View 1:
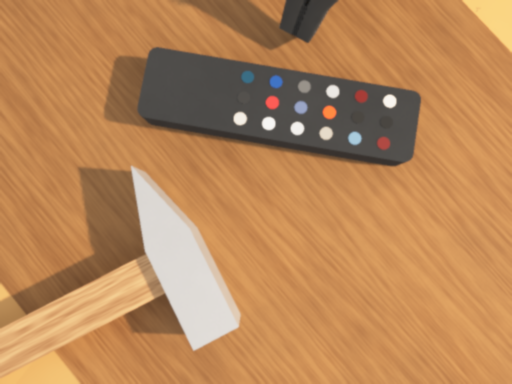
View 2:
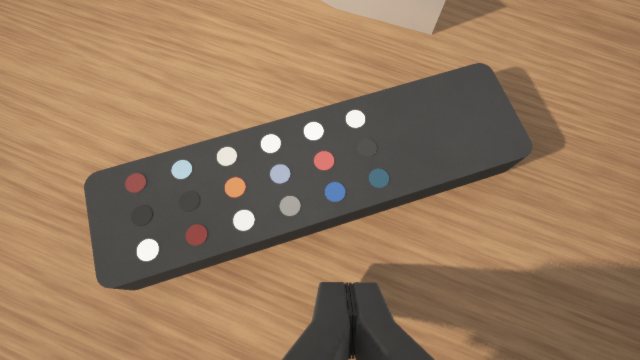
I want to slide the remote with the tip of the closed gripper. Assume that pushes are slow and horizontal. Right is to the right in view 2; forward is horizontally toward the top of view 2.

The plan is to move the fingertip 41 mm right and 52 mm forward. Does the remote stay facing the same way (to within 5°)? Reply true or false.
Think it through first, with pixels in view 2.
The push goes from (347, 302) to (454, 155).
In view 2, it goes mostly up.
The center of mass is at (313, 172).
The push's line passes right of the center of mass.
Pushing up, right of the center of mass, turns it counterclockwise.
Answer: false

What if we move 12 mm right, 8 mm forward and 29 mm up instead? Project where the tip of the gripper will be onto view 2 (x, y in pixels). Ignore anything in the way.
(400, 270)

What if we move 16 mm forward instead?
(346, 251)

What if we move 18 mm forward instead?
(346, 246)
